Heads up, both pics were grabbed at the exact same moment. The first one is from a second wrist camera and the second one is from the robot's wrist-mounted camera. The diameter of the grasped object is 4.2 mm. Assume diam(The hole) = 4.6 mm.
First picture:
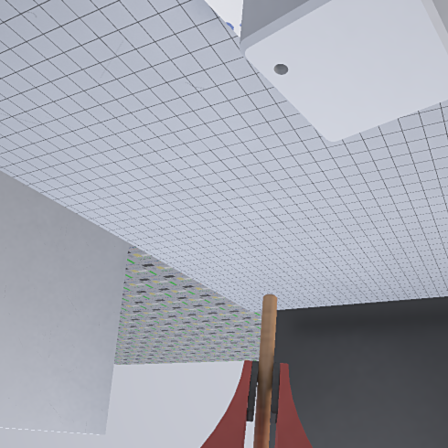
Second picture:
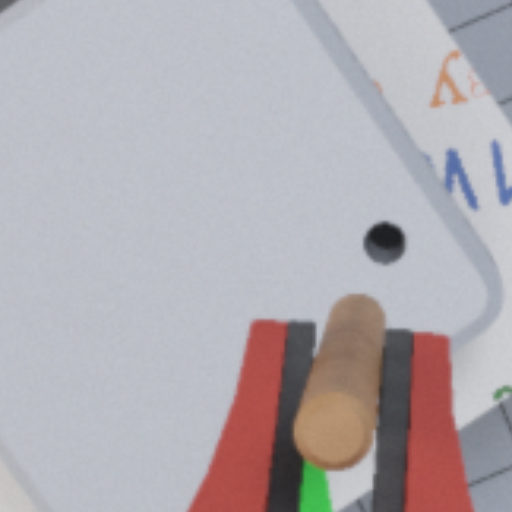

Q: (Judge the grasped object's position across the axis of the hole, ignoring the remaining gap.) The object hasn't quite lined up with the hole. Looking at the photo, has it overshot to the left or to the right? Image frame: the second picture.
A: It has overshot to the left.
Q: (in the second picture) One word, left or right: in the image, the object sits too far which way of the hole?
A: left
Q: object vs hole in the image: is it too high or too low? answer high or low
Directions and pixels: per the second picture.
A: high
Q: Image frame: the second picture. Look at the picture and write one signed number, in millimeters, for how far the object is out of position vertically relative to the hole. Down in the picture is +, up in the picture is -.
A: -1 mm
